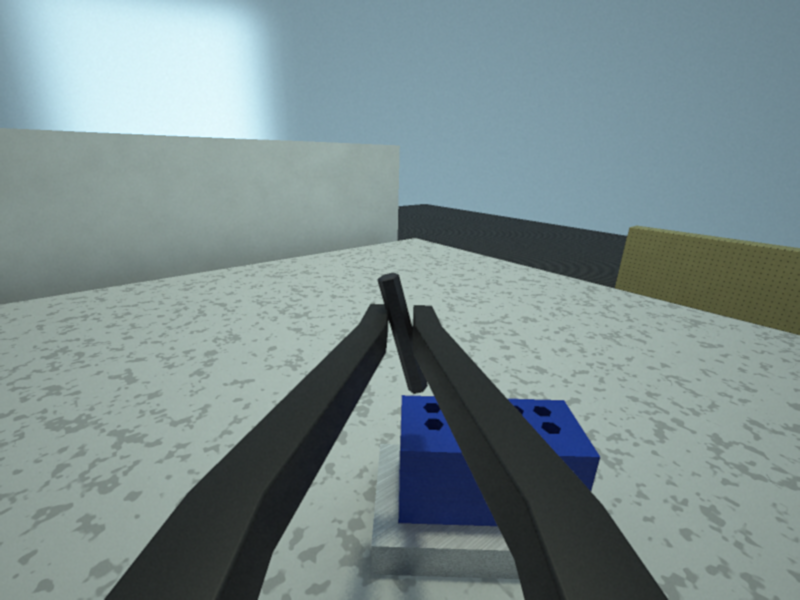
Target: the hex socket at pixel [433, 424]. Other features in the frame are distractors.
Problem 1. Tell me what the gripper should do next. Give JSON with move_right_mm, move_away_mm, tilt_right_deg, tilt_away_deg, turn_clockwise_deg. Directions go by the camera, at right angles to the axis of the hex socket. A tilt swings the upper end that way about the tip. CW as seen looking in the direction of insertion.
{"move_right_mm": 6.7, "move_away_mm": 7.6, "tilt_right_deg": 15, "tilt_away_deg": 1, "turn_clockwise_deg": 0}

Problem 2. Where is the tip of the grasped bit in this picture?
(418, 388)

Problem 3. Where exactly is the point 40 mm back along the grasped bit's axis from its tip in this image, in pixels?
(390, 287)

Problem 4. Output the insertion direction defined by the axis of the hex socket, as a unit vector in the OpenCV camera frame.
[-0.03, 0.93, 0.36]

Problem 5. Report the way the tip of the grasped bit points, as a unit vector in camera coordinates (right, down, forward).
[0.24, 0.91, 0.34]

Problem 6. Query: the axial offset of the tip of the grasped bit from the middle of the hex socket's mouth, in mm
21 mm

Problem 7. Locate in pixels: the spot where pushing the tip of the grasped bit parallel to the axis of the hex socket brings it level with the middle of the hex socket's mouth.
(415, 435)
